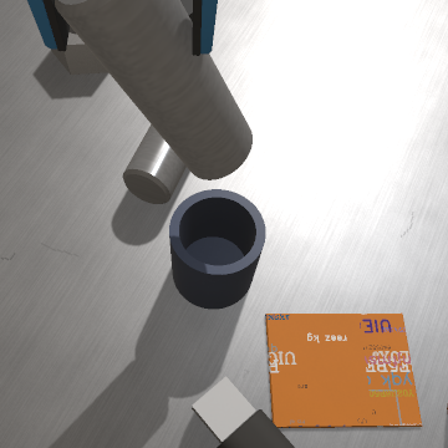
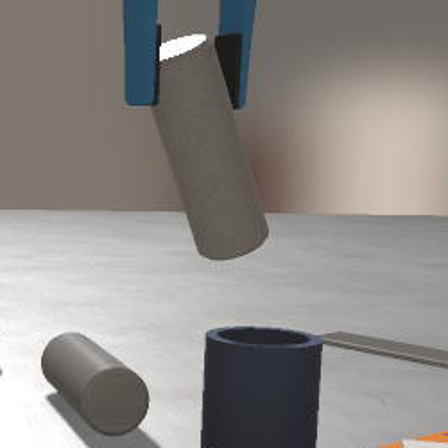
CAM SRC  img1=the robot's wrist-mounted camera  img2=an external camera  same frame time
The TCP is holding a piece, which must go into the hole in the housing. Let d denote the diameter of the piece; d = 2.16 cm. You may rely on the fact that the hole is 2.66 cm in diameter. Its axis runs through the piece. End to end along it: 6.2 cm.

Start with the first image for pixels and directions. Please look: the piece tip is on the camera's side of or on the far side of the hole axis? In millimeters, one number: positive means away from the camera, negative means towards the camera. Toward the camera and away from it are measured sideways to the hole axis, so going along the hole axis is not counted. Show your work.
The first image: lower end at x=220, y=150, hole at x=217, y=230
The second image: lower end at x=234, y=244, hole at x=263, y=336
Let g be the gap along the axis, d the offset away from the first image's camera, and s the offset to the right in the first image
s ≈ -1.8 mm
In the first image it looks 23.6 mm out along the axis: 0.49 g + 0.87 d + 0.01 s = 23.6
In the second image it looks 26.6 mm out along the axis: 0.98 g + 0.13 d + 0.12 s = 26.6
Solving: g = 25.7 mm, d = 12.7 mm
Answer: 12.7
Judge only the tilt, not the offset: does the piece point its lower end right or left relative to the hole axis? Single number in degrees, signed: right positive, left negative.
27
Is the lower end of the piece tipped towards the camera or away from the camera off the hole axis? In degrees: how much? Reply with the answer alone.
4° away
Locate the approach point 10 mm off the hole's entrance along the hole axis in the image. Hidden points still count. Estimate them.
x=219, y=215
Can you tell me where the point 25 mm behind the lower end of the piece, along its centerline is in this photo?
x=182, y=94
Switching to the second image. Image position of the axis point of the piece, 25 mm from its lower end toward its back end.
x=210, y=168
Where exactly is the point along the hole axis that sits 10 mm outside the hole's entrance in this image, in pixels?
x=265, y=302
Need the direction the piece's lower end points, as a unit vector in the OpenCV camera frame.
[0.35, 0.86, 0.38]
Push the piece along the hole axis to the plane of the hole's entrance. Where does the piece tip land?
x=230, y=329
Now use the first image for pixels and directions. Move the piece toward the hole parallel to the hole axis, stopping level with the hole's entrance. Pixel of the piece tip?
x=215, y=197
